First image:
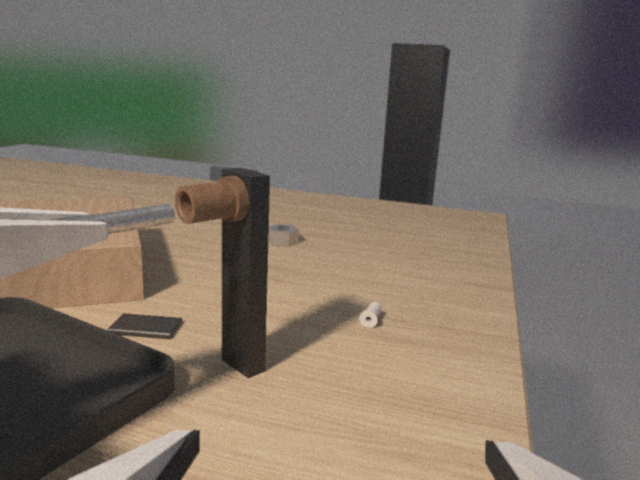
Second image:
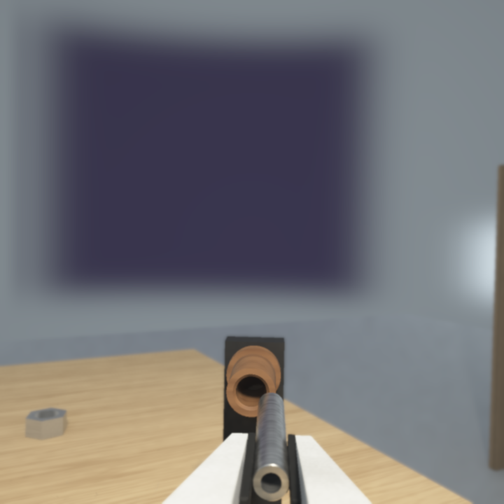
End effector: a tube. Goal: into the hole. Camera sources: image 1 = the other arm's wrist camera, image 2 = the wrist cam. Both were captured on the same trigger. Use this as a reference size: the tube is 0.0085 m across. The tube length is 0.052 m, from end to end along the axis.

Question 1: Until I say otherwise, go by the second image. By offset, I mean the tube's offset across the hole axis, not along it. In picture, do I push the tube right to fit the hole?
No
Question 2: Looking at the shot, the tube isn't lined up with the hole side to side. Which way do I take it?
Left
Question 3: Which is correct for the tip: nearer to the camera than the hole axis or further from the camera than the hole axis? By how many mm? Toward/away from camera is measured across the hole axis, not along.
Further, 0.3 mm
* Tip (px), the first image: (170, 213)
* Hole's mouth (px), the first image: (184, 205)
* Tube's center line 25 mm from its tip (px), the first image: (112, 222)
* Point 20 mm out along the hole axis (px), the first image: (141, 211)
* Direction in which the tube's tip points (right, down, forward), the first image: [0.72, -0.17, 0.67]
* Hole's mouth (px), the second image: (251, 392)
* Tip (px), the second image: (271, 405)
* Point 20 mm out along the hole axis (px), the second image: (248, 411)
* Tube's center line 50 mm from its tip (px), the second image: (271, 478)
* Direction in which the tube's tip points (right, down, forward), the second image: [0.04, -0.03, 1.00]
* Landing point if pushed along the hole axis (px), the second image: (271, 395)
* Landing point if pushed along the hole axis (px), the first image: (192, 210)
